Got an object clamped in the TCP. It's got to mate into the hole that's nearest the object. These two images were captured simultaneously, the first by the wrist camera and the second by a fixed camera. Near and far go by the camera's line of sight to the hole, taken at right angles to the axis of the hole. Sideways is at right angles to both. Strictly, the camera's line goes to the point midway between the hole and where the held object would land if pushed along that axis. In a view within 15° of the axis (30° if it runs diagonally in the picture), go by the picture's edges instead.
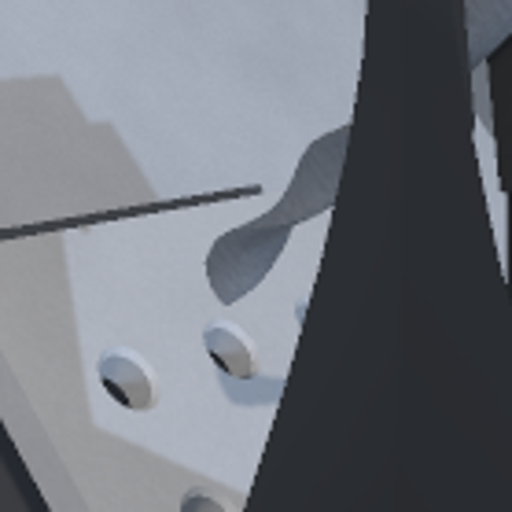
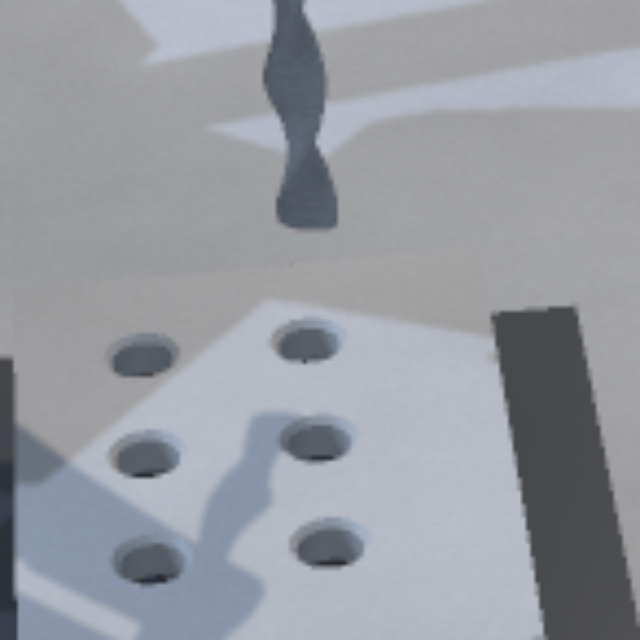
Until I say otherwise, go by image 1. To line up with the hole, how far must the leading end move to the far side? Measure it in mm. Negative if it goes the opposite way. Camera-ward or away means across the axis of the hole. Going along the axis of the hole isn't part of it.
-2
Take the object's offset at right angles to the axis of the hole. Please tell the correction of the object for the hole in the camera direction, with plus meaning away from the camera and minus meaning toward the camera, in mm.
-2 mm
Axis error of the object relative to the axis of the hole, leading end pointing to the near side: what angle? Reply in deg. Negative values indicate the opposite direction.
1
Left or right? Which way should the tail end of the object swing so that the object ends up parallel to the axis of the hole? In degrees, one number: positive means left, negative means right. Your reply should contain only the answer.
1
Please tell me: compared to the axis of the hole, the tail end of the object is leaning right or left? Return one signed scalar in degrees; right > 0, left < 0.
1
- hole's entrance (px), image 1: [129, 378]
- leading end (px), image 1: [218, 280]
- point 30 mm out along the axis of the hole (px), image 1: [314, 185]
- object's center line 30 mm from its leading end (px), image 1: [419, 78]
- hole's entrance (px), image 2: [308, 340]
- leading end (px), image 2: [308, 222]
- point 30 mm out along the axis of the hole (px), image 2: [285, 68]
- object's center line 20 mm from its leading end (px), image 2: [290, 38]
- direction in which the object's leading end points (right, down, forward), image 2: [0.10, 0.83, 0.54]
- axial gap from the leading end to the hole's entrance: 14 mm
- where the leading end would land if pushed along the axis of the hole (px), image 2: [318, 348]
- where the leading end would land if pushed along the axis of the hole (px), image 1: [135, 367]
